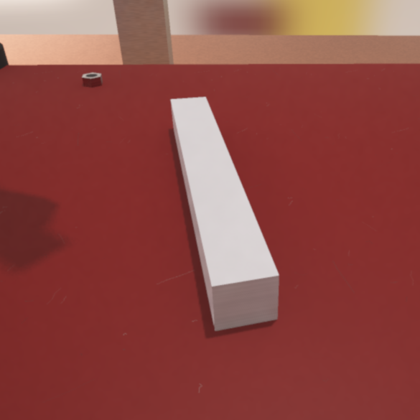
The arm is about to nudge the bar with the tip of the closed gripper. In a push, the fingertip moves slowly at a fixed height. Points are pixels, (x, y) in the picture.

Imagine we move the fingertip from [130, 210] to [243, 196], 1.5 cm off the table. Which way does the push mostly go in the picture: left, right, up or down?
right

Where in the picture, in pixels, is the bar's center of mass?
[208, 178]

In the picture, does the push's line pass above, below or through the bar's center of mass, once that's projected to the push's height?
Below it

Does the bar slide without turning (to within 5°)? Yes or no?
No
